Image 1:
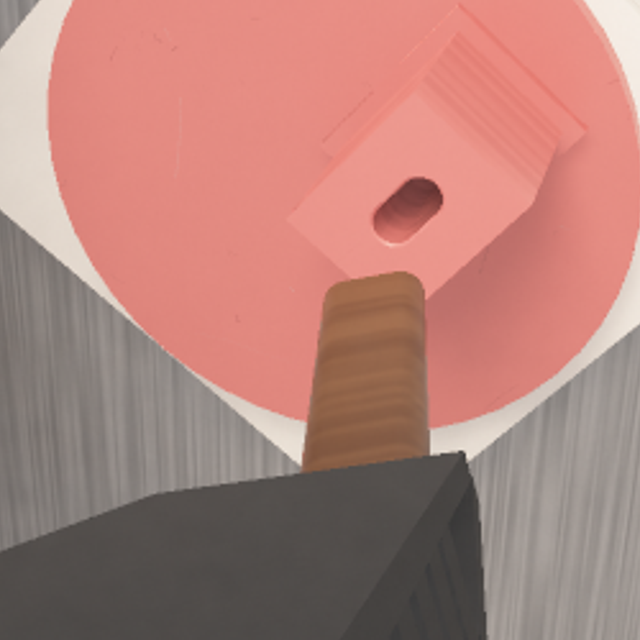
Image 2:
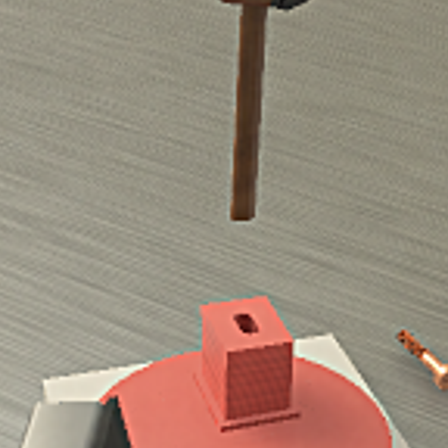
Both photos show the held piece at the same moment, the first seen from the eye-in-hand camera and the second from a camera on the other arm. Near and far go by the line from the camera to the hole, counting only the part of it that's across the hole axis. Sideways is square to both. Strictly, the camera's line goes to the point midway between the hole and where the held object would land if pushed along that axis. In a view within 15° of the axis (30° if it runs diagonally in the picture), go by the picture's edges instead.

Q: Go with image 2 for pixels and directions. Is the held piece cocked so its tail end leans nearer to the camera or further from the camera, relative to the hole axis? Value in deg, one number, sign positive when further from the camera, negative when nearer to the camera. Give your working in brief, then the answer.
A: If it were straight, the held piece would be seen about 63° from end-on
It's seen about 79° from end-on
Its tail end leans 79 - 63 = 16° further from the camera, so its tip points nearer to the camera
Final answer: 16
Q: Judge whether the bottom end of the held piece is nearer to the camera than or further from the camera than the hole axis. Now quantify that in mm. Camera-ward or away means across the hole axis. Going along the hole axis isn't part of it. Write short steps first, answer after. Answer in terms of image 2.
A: Image 2: tip at [242, 217], hole at [246, 322]
Image 1: tip at [374, 298], hole at [406, 212]
Let g be the gap along the axis, d the offset away from image 2's camera, and s the offset to the right in image 2
s ≈ -1.6 mm
In image 2 it looks 24.9 mm out along the axis: 0.84 g + 0.54 d = 24.9
In image 1 it looks 8.1 mm out along the axis: 0.49 g - 0.74 d + 0.46 s = 8.1
Solving: g = 26.2 mm, d = 5.4 mm
Final answer: 5.4 mm further
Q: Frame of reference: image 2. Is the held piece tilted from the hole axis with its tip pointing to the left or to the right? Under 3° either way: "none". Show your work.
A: Tip at [242, 217]
30 mm back along its center line: [249, 87]
If it were straight, that would be at [245, 96]
The difference has a component of 4.1 px to the right
At about 4.49 px/mm, that's 4.1 / 4.49 = 0.9 mm
Its tail end leans asin(0.9 / 30) = 2° that way, so its tip points to the left
Final answer: none
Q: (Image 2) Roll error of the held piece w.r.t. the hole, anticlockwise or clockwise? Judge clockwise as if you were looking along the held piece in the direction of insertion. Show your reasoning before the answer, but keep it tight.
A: Across its tip, its midline runs from [233, 216] to [251, 219]
Matched to the hole, that would run from [233, 217] to [251, 217]
So it's rolled about 37° clockwise
Final answer: clockwise
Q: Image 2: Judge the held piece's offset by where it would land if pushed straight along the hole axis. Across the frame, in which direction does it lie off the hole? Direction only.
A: left
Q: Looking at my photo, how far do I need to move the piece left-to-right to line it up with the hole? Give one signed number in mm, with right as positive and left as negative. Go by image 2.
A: +1.6 mm
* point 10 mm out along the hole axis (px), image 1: [381, 253]
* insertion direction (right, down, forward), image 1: [0.15, -0.44, 0.89]
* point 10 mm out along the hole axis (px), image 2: [247, 288]
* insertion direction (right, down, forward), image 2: [-0.10, 0.81, 0.57]
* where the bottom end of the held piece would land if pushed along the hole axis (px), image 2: [240, 311]
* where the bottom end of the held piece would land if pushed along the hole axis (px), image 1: [441, 181]
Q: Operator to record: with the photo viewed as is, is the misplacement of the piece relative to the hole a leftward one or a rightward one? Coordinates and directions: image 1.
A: Rightward
